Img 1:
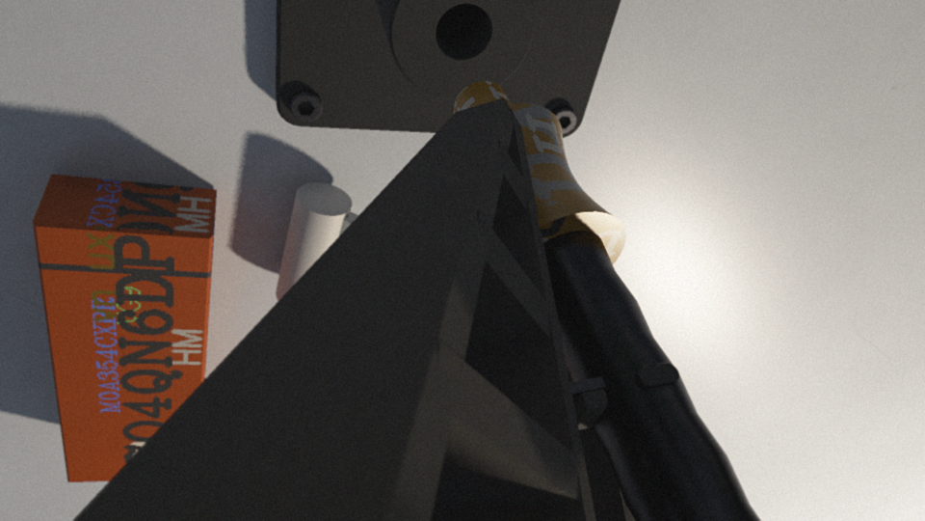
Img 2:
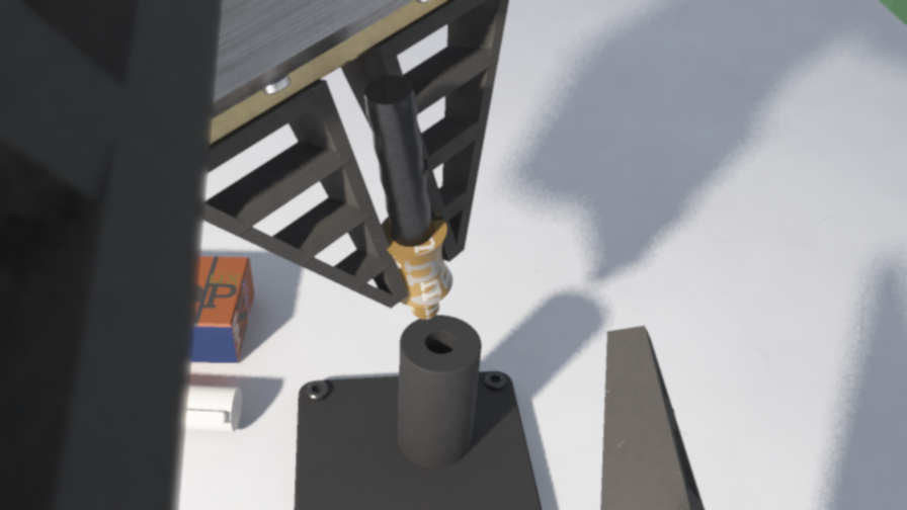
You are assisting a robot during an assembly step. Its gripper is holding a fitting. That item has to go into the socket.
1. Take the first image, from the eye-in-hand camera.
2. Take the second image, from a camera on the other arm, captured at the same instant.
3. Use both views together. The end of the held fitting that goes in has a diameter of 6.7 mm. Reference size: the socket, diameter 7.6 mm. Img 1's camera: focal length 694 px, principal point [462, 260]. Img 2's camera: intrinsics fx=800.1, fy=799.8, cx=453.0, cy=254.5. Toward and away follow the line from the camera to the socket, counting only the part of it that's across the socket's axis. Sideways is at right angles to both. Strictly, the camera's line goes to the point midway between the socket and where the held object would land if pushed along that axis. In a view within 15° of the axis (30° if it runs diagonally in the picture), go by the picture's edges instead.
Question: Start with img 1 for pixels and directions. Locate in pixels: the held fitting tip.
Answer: [478, 102]
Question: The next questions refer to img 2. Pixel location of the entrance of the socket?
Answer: [440, 342]
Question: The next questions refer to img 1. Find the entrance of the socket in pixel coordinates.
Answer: [463, 32]
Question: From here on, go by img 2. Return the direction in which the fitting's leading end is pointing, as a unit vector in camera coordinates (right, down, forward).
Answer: [0.08, 0.66, 0.75]
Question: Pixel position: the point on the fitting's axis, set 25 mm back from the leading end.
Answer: [413, 234]
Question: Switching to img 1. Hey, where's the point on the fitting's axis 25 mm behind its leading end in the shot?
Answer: [557, 253]
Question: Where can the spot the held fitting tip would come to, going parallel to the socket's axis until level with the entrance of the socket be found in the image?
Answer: [459, 61]
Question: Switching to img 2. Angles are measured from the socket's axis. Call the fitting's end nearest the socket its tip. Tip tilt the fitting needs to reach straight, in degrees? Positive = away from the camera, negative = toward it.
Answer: -9°
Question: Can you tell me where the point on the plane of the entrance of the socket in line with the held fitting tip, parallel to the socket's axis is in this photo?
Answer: [424, 343]
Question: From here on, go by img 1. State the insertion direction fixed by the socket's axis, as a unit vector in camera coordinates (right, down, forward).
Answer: [-0.21, -0.65, 0.73]
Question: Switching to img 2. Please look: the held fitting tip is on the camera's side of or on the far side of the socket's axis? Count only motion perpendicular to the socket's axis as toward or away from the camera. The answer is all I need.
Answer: Camera's side
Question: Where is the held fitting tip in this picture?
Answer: [425, 308]
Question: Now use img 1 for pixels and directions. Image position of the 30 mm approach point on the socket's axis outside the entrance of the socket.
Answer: [527, 155]
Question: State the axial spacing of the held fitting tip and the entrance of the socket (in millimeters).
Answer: 11.6
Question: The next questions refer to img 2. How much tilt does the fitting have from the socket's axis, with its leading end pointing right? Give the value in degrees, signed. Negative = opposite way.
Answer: 7
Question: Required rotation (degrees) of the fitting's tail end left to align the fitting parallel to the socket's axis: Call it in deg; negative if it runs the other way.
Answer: -7
